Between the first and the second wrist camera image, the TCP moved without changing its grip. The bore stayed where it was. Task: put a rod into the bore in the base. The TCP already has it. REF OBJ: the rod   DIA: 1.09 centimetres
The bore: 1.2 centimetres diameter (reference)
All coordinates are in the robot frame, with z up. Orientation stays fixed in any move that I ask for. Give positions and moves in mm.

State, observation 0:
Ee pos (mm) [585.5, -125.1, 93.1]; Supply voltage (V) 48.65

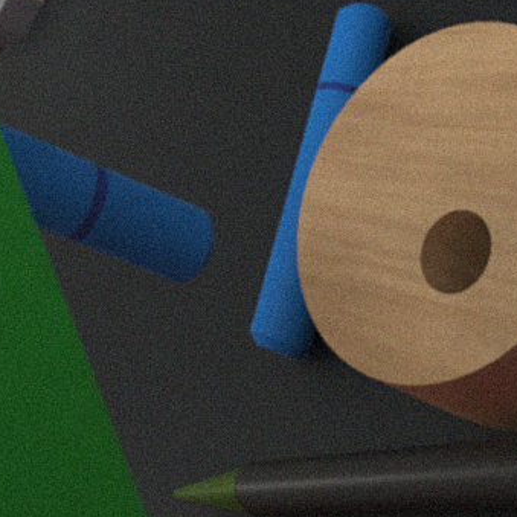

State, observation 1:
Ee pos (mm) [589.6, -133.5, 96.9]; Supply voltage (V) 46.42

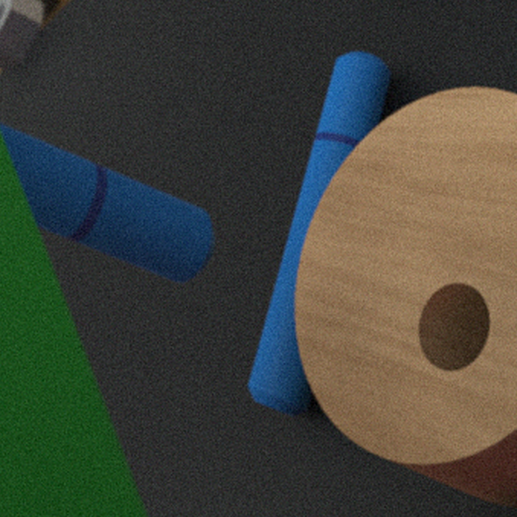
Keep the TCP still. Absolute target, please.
[589.6, -133.5, 96.9]
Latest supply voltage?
46.42 V
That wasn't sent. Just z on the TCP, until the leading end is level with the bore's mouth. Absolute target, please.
[589.6, -133.5, 66.2]
